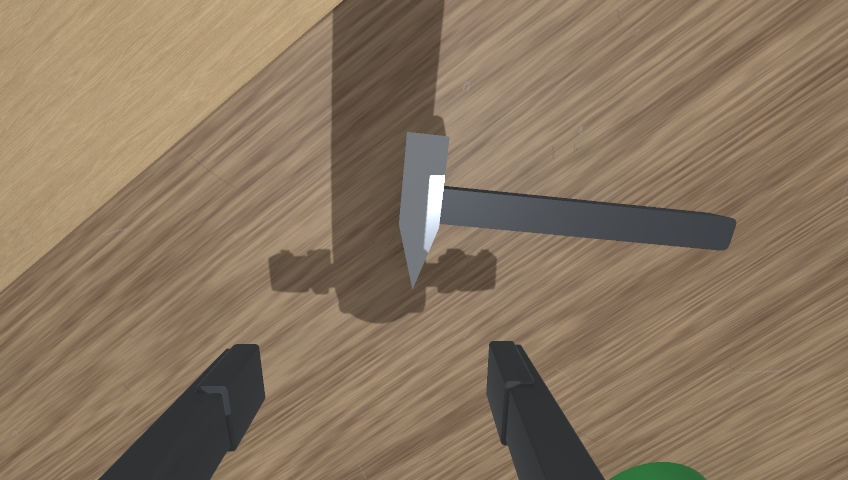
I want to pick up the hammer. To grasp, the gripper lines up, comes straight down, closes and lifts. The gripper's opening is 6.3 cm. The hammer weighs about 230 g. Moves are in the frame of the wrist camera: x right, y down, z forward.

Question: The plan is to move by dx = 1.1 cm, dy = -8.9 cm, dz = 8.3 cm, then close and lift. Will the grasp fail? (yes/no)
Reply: no

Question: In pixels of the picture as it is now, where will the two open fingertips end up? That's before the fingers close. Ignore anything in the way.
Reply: (356, 137) and (479, 138)

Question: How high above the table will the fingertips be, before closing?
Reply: 0.7 cm

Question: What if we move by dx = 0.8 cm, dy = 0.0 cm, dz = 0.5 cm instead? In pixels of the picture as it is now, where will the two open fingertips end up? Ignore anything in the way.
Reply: (297, 365) and (511, 362)

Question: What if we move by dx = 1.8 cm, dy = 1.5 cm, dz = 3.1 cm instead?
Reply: (349, 381) and (520, 379)

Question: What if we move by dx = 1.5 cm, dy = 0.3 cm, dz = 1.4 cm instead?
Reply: (330, 366) and (526, 363)
